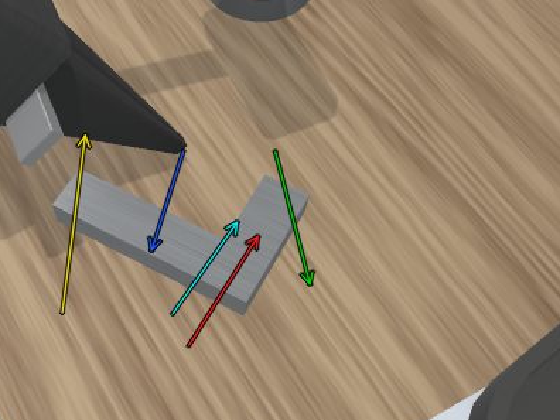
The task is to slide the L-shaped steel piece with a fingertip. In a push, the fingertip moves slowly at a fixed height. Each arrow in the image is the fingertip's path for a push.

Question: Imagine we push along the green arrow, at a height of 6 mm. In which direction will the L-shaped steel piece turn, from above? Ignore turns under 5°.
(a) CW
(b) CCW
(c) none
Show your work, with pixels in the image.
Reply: The push goes from (275, 151) to (309, 283).
In the image, it goes mostly down.
The center of mass is at (189, 235).
The push's line passes right of the center of mass.
Pushing down, right of the center of mass, turns it clockwise.
Answer: a
